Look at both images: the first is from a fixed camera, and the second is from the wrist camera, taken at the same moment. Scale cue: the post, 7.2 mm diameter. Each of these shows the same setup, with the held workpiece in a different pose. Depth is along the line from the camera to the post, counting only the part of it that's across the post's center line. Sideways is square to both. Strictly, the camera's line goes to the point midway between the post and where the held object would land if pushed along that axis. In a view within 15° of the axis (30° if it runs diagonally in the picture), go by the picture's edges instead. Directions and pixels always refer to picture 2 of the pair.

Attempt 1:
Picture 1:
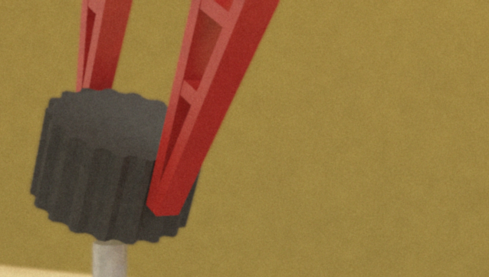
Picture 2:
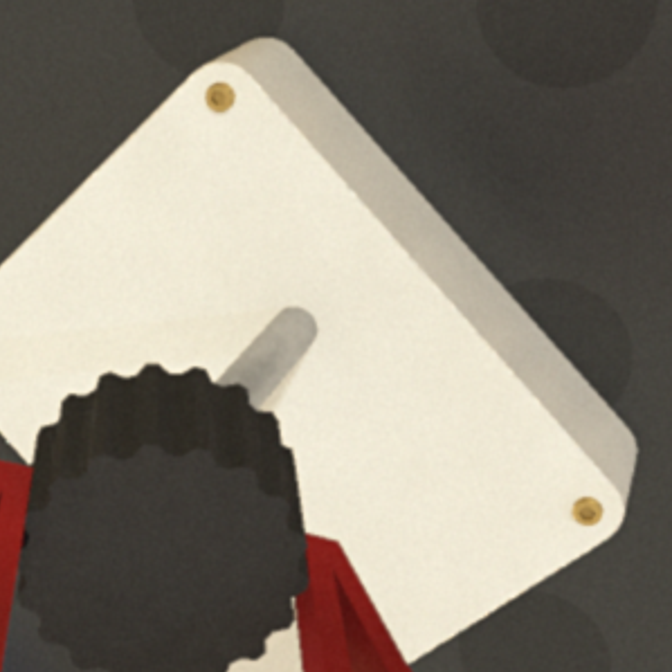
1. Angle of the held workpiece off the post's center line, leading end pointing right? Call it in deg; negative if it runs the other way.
-20

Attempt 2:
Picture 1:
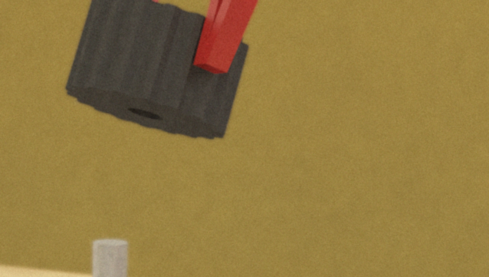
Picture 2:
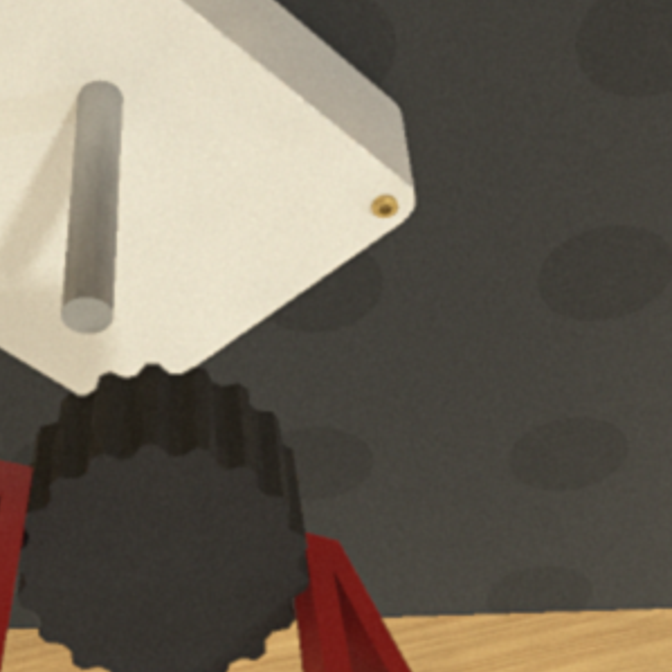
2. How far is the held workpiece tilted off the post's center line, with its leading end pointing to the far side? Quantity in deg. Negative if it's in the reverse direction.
20
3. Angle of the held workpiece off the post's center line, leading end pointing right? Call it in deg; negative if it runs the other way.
1
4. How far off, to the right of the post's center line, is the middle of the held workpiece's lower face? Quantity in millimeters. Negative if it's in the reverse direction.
10.5

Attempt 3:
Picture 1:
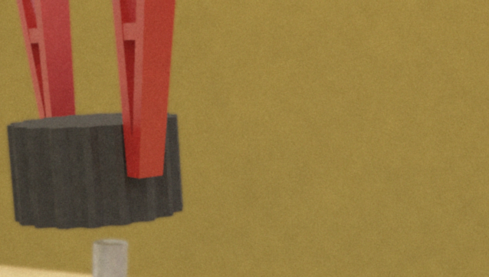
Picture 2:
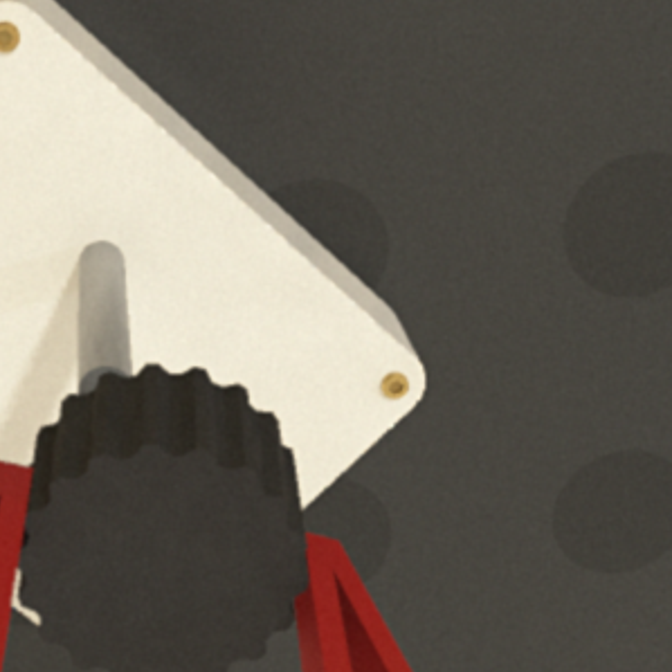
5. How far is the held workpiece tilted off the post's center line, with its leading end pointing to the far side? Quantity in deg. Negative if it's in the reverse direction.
-4
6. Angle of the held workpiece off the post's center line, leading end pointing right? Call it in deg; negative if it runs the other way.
3
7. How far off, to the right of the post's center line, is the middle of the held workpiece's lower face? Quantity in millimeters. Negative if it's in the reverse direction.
6.3

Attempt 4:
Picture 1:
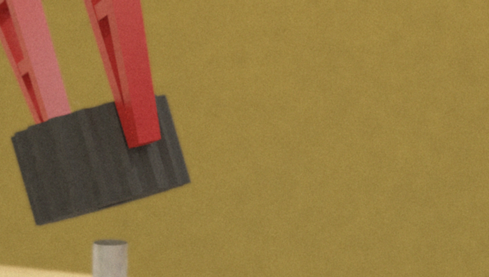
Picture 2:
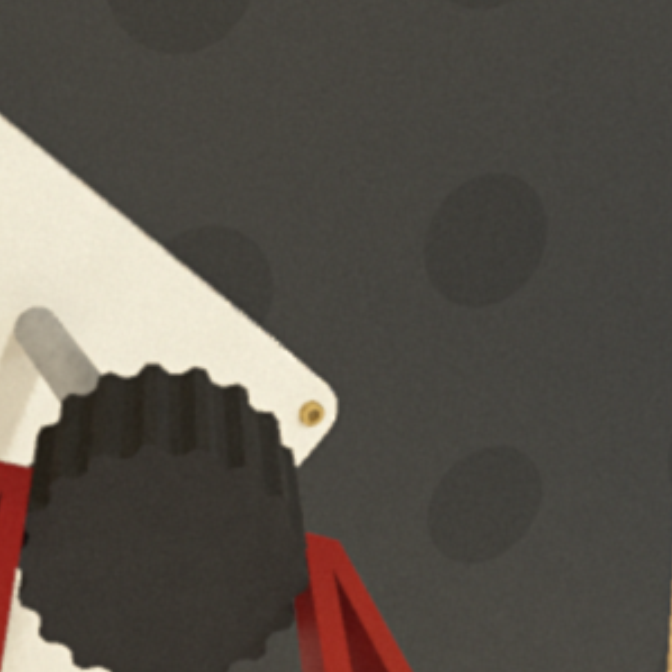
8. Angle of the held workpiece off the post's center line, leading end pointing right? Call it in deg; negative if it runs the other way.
19
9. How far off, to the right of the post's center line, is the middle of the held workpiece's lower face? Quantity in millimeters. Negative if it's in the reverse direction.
1.2
